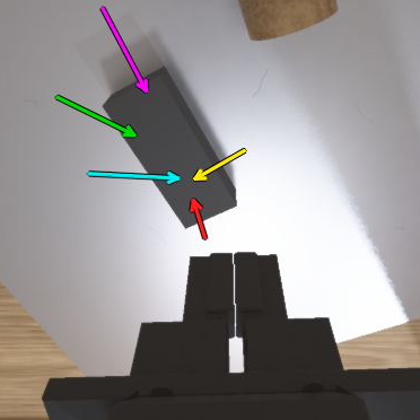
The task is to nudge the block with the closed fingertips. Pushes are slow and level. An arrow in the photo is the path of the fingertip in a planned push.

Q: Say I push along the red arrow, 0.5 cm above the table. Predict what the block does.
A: It slides along with almost no turn.
